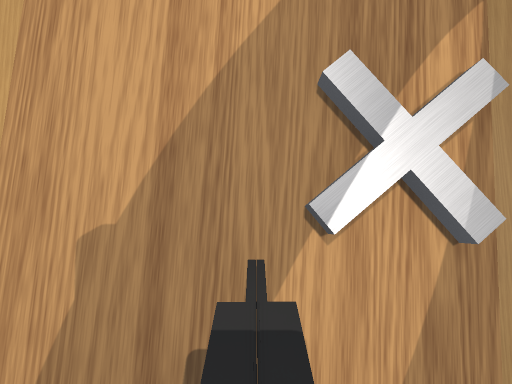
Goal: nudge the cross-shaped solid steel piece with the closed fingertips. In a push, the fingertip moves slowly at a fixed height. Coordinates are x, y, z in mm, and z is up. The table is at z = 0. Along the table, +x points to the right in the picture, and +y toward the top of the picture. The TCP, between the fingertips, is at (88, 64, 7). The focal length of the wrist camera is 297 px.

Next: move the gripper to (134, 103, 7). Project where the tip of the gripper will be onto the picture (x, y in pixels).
(341, 197)

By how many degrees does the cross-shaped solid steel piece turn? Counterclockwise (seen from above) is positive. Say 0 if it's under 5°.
0
